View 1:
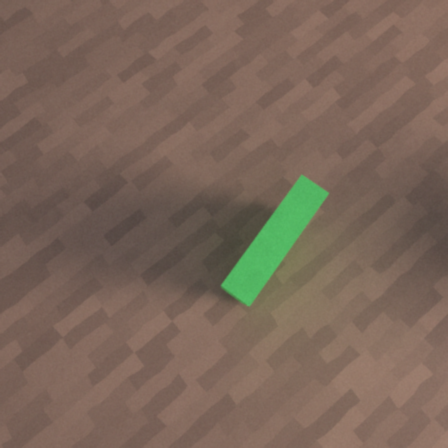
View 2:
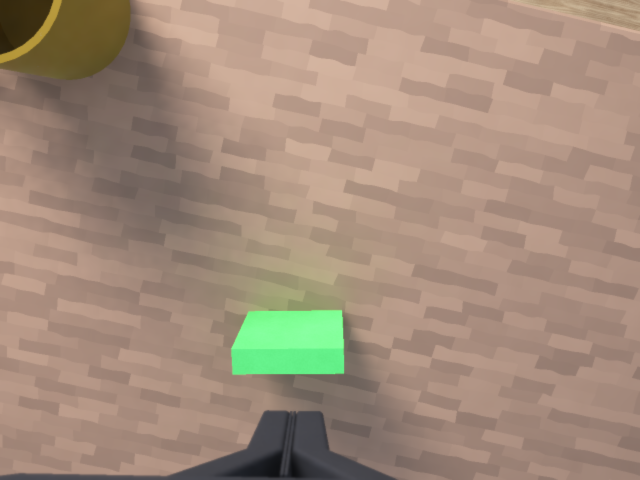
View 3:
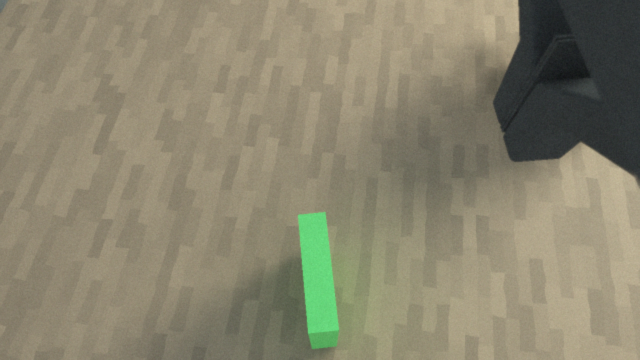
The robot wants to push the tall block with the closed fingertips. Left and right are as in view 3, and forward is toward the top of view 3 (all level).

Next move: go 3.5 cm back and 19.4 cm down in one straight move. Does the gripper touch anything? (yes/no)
no
